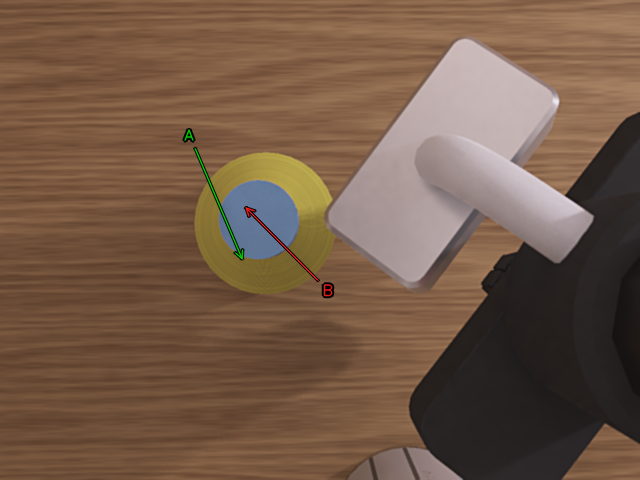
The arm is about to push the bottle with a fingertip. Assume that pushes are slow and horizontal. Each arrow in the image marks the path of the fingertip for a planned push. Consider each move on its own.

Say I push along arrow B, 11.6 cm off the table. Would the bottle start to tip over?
Yes

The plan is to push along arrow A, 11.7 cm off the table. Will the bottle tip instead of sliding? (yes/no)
yes
